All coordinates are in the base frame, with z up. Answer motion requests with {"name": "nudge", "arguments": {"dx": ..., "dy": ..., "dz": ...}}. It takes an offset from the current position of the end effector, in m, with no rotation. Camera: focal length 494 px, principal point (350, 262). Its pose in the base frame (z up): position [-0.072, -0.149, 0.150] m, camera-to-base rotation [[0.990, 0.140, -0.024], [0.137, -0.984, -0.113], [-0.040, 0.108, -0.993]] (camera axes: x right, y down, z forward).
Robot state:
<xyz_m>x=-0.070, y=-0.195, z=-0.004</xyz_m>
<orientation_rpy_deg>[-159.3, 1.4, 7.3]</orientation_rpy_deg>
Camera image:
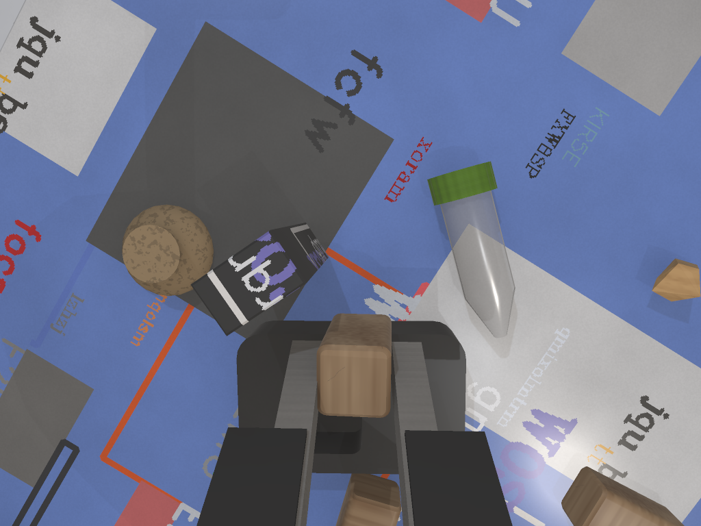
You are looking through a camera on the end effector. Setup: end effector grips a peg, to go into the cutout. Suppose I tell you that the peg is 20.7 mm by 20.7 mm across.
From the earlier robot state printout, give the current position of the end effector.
x=-0.070, y=-0.195, z=-0.004
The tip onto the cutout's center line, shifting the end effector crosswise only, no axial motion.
{"name": "nudge", "arguments": {"dx": -0.007, "dy": -0.034, "dz": 0.000}}
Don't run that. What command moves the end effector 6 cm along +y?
{"name": "nudge", "arguments": {"dx": 0.000, "dy": 0.060, "dz": 0.000}}
